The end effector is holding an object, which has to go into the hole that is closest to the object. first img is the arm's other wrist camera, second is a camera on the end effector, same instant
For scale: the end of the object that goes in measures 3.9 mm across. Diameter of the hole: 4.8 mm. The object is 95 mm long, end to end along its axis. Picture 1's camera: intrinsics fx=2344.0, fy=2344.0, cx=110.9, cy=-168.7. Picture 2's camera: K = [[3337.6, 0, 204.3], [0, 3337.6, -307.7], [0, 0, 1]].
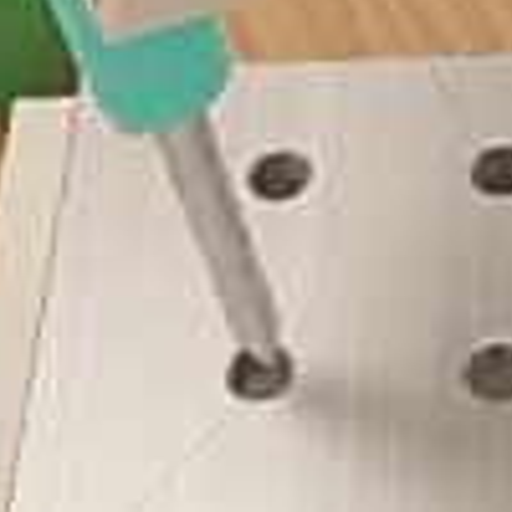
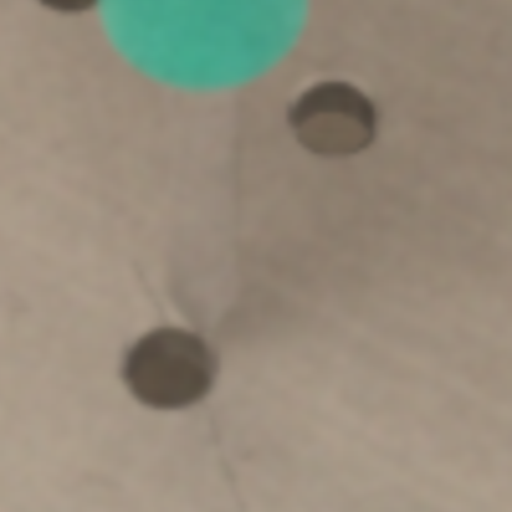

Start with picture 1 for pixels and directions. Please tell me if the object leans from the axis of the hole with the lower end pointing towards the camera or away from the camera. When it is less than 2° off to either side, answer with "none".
none

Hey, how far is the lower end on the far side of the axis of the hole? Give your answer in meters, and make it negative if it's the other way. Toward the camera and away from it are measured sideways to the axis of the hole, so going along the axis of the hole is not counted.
-0.002

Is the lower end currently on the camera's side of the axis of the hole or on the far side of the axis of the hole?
camera's side

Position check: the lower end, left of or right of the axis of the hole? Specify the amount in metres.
right, 0.001 m

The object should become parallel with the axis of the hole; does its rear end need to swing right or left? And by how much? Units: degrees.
0°

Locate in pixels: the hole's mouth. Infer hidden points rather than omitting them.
(259, 370)

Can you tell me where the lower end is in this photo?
(270, 364)

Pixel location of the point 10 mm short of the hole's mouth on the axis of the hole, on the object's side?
(233, 300)

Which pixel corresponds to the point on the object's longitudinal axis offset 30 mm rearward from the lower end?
(184, 133)

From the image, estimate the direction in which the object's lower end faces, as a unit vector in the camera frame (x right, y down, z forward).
[0.24, 0.67, 0.70]

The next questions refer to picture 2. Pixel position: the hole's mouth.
(169, 363)

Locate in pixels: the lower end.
(202, 330)

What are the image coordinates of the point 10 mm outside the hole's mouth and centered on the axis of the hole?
(168, 285)

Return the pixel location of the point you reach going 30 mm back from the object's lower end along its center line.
(203, 71)

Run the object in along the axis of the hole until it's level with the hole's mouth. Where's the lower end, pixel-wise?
(202, 351)

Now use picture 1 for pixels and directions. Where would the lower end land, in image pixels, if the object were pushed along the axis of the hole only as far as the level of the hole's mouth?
(277, 383)

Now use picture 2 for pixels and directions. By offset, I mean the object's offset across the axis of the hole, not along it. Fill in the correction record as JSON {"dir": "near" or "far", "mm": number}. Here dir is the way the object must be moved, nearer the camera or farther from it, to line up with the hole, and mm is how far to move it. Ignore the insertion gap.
{"dir": "near", "mm": 1}
